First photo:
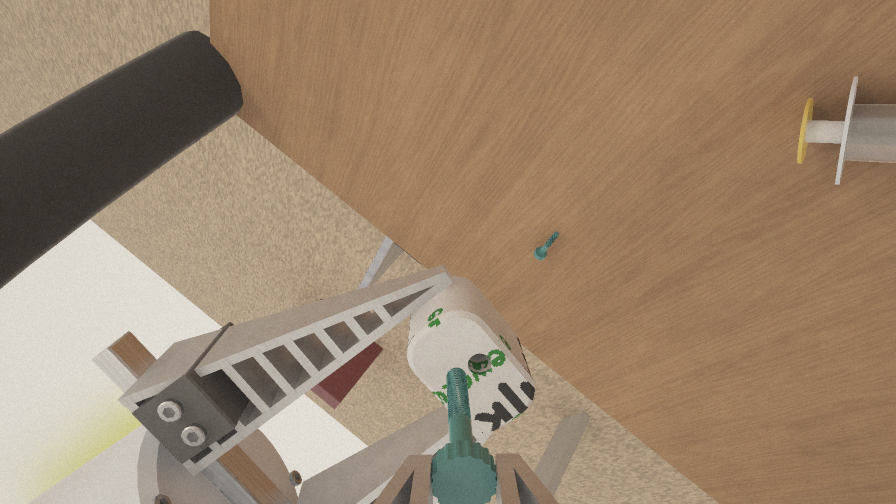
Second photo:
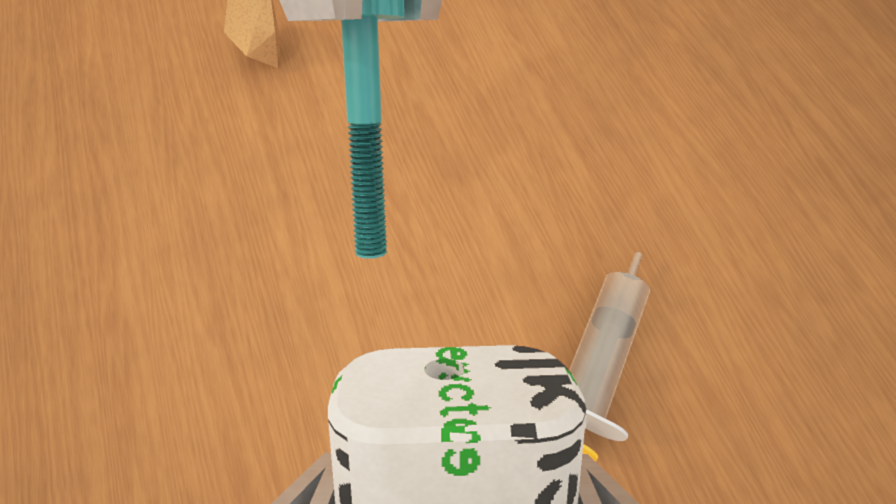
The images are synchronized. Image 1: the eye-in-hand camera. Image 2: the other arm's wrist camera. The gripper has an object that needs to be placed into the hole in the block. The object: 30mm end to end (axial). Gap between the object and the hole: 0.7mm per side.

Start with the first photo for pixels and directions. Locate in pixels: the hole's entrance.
(479, 364)

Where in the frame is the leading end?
(456, 376)

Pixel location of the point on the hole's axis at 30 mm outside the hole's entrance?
(493, 446)

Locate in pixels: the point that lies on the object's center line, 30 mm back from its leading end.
(464, 482)

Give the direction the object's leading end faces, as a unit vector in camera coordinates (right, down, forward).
[-0.02, -0.29, 0.96]

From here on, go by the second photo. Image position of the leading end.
(371, 253)

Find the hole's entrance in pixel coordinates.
(444, 368)

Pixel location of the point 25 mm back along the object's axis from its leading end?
(360, 34)

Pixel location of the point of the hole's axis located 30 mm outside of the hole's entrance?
(443, 143)

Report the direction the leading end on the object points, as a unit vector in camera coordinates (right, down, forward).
[0.00, 0.94, 0.33]

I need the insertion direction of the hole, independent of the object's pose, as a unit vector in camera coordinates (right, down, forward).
[0.00, 0.95, 0.32]

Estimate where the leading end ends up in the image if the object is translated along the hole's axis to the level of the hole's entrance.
(377, 373)

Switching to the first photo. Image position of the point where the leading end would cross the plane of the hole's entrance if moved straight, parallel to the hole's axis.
(453, 338)

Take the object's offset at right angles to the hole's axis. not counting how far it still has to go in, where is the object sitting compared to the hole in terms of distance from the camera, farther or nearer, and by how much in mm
nearer, 7.3 mm

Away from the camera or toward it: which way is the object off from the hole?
toward

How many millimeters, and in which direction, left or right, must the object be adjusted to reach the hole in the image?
5.2 mm, right

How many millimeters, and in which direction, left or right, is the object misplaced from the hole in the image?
5.2 mm, left

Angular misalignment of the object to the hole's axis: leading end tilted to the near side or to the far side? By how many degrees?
Near side, 0.2°

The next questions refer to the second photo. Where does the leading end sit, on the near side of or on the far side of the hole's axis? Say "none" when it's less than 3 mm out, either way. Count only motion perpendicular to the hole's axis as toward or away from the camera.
none
